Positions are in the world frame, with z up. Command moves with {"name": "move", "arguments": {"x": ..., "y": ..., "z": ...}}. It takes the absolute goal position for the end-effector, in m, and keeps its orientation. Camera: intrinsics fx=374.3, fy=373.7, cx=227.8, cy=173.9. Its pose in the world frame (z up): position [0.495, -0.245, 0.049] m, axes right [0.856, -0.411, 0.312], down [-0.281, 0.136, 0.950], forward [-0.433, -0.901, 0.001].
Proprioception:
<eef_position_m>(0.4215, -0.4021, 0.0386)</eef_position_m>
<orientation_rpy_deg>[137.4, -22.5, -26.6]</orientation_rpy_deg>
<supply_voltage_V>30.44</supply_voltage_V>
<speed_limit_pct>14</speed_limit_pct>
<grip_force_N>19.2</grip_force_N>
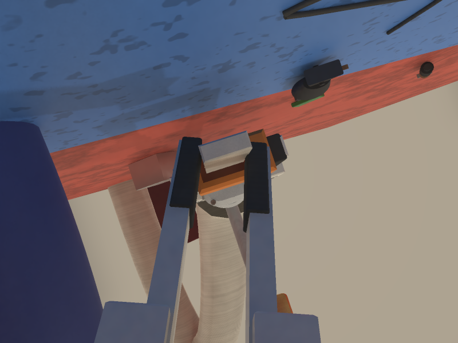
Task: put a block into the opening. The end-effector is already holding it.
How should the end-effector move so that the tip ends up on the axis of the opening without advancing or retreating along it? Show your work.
Now at (0.4215, -0.4021, 0.0386)
Move by (-0.0003, 0.0002, 0.0006)
x: 0.4215 - 0.0003 = 0.4212
y: -0.4021 + 0.0002 = -0.4019
z: 0.0386 + 0.0006 = 0.0392
Answer: {"name": "move", "arguments": {"x": 0.4212, "y": -0.4019, "z": 0.0392}}
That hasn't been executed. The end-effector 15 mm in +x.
{"name": "move", "arguments": {"x": 0.4365, "y": -0.4021, "z": 0.0386}}
